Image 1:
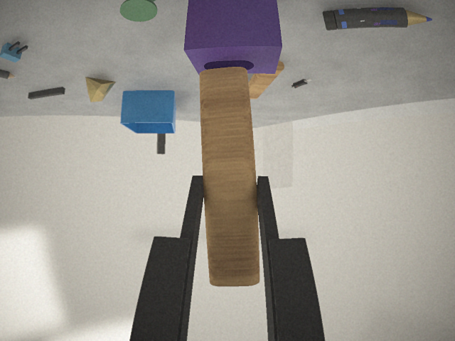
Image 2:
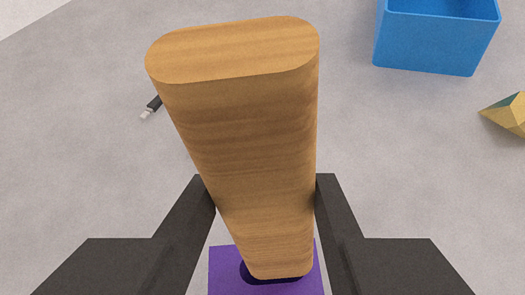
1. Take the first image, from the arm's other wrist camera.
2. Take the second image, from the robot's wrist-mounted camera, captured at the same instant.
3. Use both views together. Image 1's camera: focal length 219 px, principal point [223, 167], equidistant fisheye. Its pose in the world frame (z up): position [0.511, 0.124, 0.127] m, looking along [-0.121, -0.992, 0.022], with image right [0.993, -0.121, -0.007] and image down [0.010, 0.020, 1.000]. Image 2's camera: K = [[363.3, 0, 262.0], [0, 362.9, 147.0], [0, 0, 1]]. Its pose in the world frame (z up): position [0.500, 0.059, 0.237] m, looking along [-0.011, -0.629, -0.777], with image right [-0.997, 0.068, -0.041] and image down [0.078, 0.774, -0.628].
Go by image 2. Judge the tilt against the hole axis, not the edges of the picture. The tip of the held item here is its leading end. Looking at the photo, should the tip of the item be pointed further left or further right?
It should be pointed further left.
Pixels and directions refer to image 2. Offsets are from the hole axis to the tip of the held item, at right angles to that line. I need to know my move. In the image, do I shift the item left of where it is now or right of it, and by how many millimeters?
Left of it, 3.6 mm
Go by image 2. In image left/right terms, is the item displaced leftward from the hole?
No
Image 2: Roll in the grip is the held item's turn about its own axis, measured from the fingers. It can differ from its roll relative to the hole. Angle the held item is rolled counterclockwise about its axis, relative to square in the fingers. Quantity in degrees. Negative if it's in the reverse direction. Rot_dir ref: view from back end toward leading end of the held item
4.2
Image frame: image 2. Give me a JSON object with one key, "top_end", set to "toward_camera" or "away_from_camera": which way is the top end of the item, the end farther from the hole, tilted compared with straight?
{"top_end": "toward_camera"}
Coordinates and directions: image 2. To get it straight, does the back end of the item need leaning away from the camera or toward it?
Away from the camera
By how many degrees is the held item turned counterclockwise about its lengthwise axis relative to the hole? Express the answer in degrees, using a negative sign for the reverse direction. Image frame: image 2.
-1.1
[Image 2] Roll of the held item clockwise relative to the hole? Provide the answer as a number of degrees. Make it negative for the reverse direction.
1.1
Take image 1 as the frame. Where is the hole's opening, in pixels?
[228, 66]
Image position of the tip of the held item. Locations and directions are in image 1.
[223, 73]
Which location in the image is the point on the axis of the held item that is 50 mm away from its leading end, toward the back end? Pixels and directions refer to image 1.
[227, 150]
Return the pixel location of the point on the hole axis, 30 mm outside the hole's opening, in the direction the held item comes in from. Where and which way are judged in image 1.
[228, 110]
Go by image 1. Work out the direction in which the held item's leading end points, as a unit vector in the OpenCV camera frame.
[-0.05, -1.00, 0.08]
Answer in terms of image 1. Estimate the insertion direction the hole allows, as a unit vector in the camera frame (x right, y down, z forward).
[0.01, -1.00, -0.02]
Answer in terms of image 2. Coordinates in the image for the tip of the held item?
[280, 262]
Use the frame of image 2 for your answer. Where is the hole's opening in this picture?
[272, 267]
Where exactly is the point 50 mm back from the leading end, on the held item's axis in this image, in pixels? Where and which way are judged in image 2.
[270, 221]
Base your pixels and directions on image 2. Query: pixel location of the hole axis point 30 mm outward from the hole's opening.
[271, 240]
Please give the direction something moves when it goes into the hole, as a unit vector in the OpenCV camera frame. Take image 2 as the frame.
[0.04, 0.63, 0.78]
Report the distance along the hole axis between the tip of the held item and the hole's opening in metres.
0.0050 m
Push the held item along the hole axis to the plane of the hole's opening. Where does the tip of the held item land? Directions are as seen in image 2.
[280, 266]
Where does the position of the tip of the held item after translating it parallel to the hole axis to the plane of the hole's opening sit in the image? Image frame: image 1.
[223, 66]
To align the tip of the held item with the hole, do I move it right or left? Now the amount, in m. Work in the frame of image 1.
Right, 0.0036 m
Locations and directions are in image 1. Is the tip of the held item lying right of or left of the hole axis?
Left
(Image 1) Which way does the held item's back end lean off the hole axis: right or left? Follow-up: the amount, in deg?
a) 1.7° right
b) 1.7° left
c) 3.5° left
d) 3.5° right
d
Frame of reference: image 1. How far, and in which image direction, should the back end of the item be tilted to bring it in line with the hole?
3.5° to the left
